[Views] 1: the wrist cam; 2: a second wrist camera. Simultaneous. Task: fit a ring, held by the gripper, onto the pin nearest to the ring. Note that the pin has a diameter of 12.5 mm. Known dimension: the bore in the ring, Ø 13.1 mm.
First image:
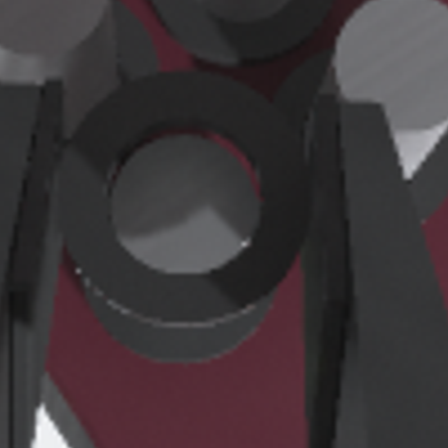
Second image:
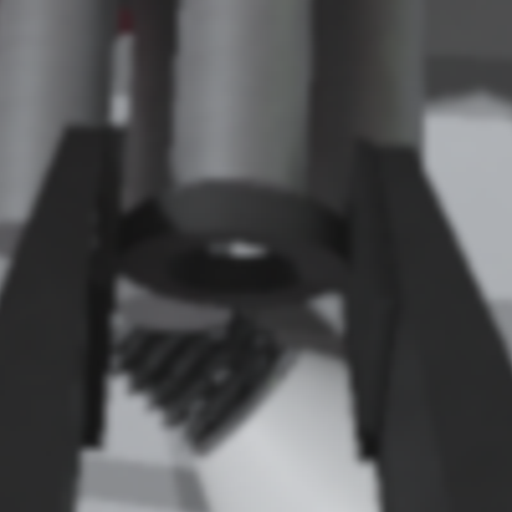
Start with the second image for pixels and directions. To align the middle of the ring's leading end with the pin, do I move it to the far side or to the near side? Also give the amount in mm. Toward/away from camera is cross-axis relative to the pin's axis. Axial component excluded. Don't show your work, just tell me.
0.0 mm
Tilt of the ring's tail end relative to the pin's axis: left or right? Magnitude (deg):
0°
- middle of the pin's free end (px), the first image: x=183, y=207
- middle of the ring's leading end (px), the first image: x=184, y=203
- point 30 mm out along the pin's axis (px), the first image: x=186, y=148
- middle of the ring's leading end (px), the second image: x=235, y=227
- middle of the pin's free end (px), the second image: x=237, y=202
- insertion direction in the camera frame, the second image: [0.03, -0.93, 0.37]
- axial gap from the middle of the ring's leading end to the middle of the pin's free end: 2.6 mm
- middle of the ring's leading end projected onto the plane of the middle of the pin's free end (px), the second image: x=236, y=202
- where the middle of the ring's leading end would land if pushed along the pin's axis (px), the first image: x=183, y=207
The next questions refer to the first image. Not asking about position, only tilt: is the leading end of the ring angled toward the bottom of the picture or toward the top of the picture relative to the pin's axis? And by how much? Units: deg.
0°
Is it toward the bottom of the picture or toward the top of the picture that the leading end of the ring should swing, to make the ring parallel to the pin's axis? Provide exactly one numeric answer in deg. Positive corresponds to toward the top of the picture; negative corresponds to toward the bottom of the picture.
0
